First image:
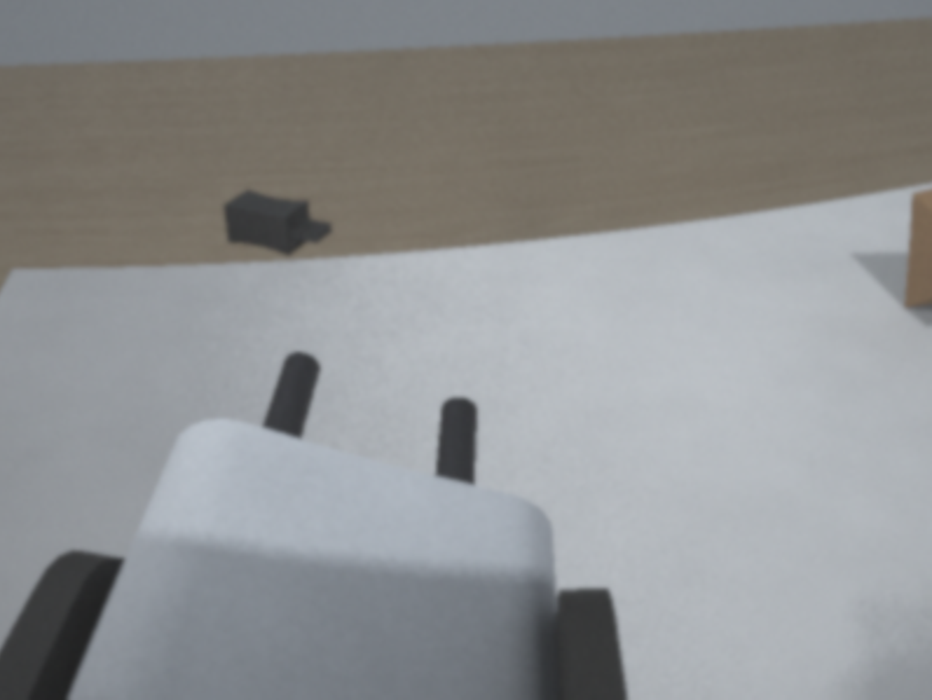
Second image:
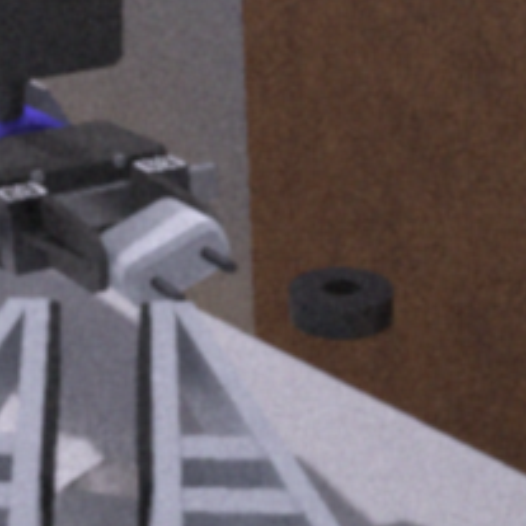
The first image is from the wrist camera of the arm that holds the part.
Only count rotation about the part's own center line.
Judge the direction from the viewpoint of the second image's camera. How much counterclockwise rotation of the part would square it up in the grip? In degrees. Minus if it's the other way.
-18
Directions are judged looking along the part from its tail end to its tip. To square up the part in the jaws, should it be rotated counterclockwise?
Yes
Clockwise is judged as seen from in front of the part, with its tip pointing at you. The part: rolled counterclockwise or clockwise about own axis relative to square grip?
Counterclockwise
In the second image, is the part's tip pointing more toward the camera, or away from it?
Toward
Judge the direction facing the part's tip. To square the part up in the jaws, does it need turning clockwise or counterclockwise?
Clockwise
